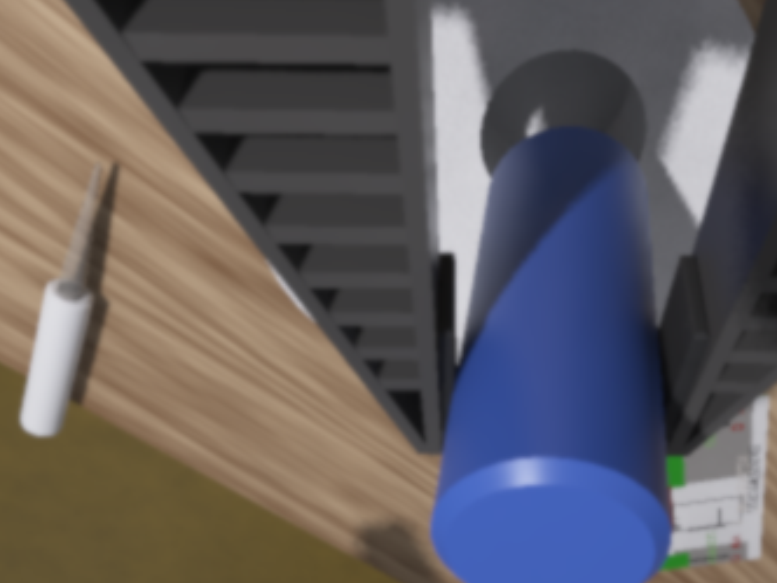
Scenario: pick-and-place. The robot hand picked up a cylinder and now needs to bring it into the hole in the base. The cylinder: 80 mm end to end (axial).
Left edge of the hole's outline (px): (481, 155)
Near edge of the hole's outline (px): (551, 51)
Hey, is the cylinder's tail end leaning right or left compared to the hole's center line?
Left
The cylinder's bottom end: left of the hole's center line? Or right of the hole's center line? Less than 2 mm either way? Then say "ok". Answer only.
ok
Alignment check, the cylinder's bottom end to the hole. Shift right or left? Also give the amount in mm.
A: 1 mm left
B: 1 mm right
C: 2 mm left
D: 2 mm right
B
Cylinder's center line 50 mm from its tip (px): (557, 383)
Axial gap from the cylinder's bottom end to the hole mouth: 16 mm
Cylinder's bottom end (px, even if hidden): (566, 200)
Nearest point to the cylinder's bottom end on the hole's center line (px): (568, 180)
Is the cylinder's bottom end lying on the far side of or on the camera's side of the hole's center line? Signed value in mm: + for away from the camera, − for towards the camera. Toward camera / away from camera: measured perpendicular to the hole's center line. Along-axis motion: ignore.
4
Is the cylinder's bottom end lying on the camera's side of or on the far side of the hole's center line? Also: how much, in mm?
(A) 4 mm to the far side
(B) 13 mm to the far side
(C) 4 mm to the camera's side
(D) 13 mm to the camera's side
A
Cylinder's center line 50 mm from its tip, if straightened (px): (590, 384)
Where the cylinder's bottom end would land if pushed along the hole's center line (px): (561, 158)
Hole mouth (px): (562, 138)
